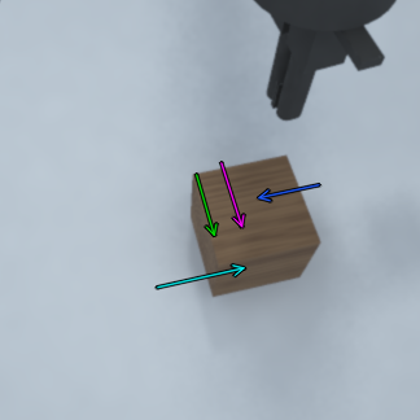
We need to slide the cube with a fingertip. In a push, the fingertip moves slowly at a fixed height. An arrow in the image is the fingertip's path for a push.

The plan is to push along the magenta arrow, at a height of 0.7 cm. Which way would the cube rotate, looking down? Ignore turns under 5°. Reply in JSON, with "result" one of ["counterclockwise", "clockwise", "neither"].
{"result": "neither"}
